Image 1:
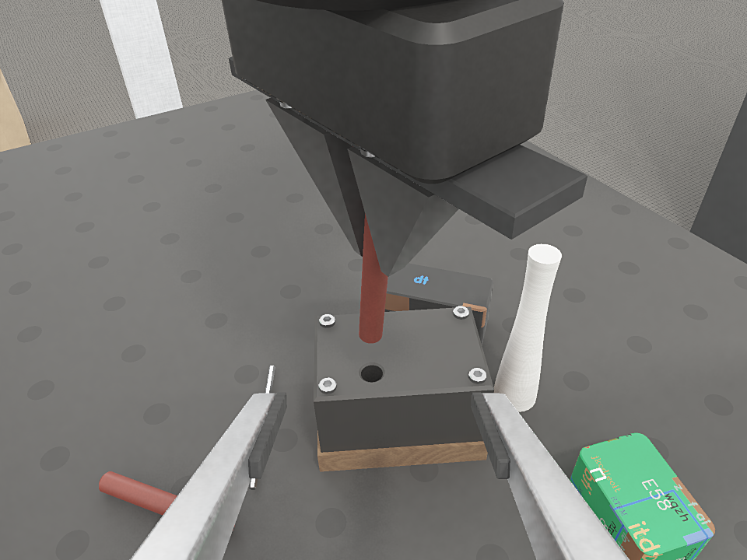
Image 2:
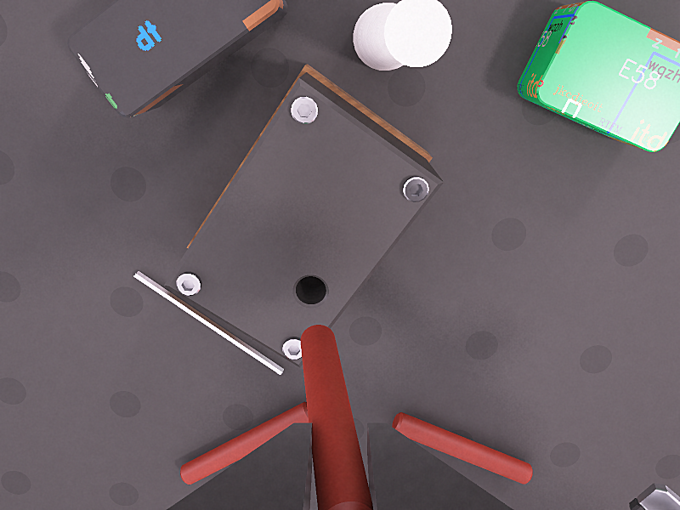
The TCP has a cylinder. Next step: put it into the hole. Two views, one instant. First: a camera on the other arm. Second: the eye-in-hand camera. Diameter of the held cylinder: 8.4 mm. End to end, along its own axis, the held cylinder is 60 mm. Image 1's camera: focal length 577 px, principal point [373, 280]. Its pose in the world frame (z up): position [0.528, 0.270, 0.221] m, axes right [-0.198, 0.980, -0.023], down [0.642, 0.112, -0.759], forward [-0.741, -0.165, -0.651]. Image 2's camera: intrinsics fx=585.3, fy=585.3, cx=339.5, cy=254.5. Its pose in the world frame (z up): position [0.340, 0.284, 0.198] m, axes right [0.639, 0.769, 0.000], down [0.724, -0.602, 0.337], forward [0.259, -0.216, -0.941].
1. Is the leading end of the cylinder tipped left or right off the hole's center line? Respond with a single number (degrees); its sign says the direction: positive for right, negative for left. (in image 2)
-6.4

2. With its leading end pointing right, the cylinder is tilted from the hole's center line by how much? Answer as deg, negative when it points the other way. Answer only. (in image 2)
-6.4

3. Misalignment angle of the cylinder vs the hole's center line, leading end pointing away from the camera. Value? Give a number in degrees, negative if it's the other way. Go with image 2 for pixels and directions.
0.9
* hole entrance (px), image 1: [371, 372]
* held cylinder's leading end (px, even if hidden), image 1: [370, 335]
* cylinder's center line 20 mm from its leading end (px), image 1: [373, 298]
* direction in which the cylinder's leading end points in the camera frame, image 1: [-0.05, 0.70, 0.71]
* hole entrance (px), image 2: [310, 291]
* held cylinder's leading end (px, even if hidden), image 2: [317, 338]
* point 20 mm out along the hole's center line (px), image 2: [307, 323]
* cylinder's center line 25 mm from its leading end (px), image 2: [326, 396]
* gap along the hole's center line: 24.0 mm
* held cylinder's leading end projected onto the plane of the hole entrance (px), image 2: [320, 298]
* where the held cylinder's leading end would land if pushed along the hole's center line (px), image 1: [372, 379]

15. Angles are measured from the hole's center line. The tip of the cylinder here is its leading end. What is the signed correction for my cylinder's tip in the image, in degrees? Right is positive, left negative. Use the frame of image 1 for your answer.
4.1°

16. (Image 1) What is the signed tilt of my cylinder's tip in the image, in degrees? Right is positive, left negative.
-4.1°
